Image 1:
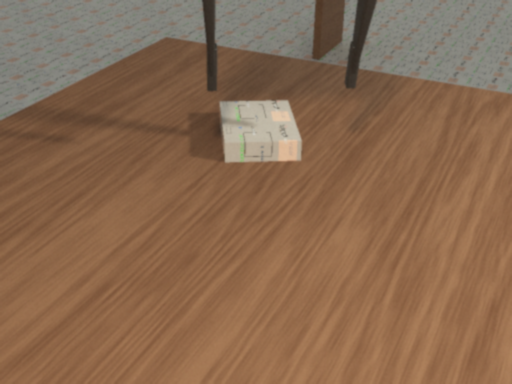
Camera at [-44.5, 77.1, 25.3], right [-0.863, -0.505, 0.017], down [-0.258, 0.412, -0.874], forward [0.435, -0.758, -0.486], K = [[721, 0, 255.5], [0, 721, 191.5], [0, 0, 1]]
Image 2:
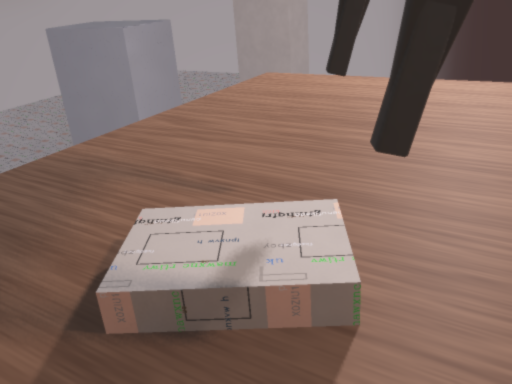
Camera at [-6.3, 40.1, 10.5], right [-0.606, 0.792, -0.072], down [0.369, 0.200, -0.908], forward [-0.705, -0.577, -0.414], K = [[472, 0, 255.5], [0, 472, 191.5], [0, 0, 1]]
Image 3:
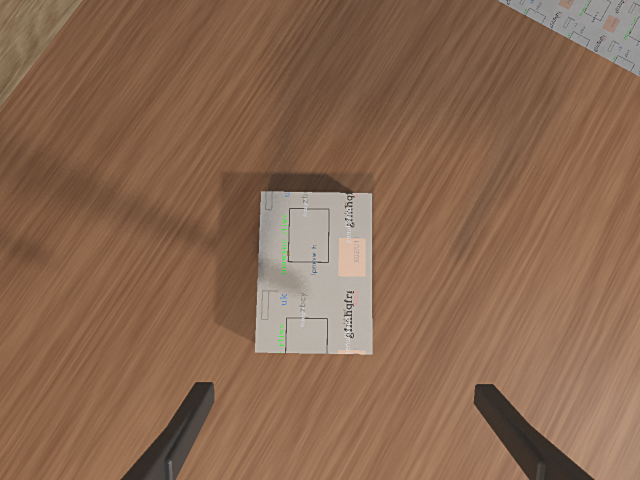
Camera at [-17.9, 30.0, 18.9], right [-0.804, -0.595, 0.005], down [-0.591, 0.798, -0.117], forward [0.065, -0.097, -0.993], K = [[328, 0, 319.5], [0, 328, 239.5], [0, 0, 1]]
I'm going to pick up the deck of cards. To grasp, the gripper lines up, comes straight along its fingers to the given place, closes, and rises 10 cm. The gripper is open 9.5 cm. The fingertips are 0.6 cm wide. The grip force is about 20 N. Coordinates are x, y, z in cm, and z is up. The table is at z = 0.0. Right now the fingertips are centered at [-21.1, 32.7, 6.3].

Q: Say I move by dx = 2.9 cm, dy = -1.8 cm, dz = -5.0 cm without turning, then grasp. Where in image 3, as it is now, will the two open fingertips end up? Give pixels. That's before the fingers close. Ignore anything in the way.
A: [222, 297] and [402, 299]

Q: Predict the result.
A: It's held firmly, and lifts cleanly.
